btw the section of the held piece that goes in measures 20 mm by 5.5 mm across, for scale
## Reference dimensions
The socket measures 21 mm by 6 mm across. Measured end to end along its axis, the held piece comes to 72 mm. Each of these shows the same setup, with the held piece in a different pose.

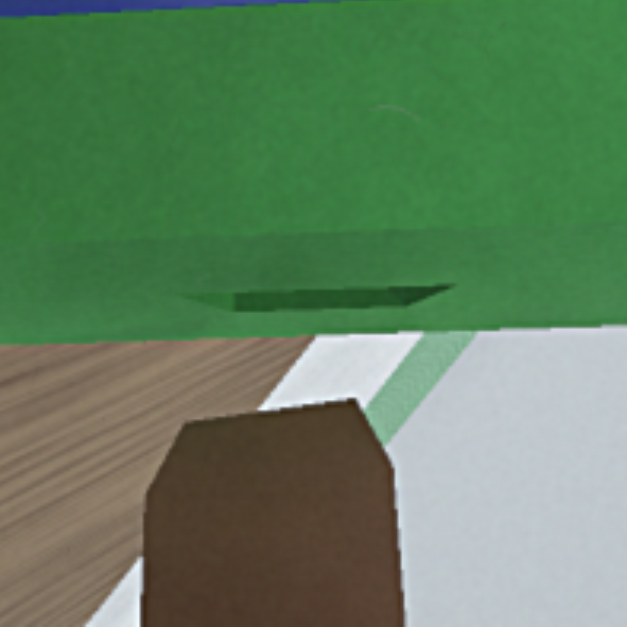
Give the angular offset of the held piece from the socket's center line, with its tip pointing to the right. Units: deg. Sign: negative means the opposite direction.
-1

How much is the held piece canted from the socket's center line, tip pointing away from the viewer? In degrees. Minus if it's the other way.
2

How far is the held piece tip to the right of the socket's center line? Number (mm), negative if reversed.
-2.9

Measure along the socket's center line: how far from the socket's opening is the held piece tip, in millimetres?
7.2 mm

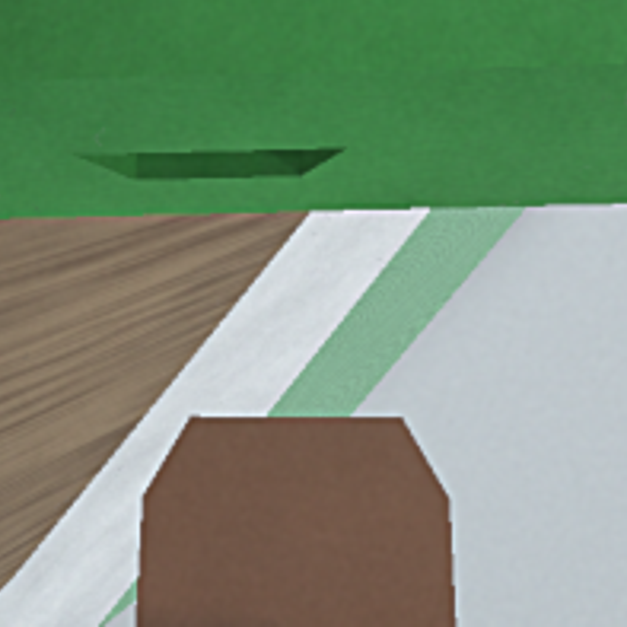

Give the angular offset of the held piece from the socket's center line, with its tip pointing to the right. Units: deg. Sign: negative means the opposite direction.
1

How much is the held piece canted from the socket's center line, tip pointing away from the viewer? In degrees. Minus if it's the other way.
-9

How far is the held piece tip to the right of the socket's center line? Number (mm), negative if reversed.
6.2

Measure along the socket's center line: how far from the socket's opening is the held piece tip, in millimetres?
17.9 mm
